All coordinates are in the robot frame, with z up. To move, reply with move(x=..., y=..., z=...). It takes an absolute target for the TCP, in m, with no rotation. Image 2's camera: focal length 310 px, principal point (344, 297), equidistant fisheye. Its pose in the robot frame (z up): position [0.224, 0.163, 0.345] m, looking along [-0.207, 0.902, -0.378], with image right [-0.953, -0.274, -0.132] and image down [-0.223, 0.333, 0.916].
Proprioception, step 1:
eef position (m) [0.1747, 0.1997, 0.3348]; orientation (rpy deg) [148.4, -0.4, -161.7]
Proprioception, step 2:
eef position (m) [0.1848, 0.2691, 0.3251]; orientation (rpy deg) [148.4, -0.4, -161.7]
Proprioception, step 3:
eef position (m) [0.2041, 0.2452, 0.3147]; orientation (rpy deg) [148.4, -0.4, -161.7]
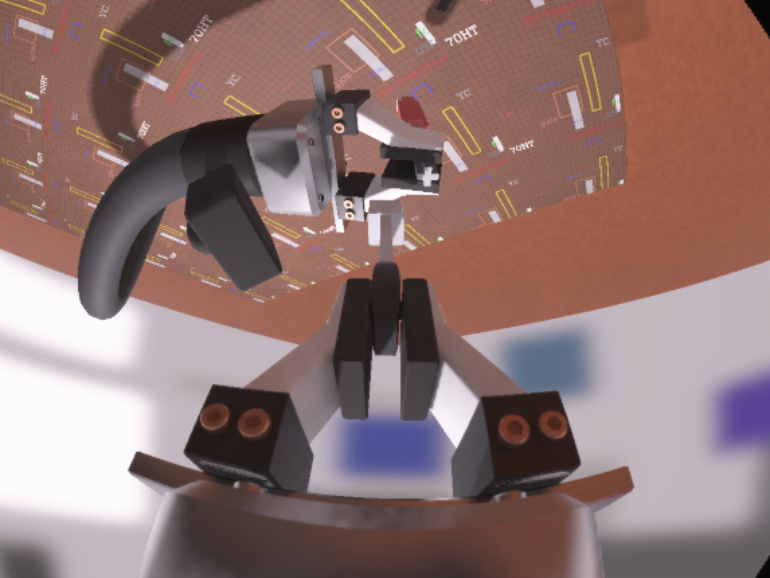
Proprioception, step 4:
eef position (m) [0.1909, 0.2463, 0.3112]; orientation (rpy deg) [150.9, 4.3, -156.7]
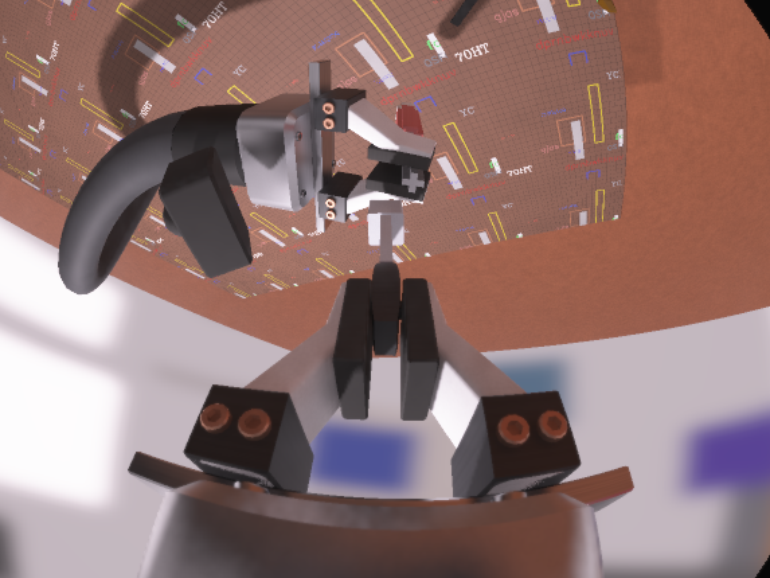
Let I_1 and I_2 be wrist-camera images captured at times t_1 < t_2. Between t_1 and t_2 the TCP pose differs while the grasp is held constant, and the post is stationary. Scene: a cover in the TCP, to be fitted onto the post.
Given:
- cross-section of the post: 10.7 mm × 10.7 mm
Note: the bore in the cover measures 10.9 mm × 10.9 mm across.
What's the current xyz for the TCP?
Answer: [0.1909, 0.2463, 0.3112]
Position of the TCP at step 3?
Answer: [0.2041, 0.2452, 0.3147]
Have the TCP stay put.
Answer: move(x=0.1909, y=0.2463, z=0.3112)
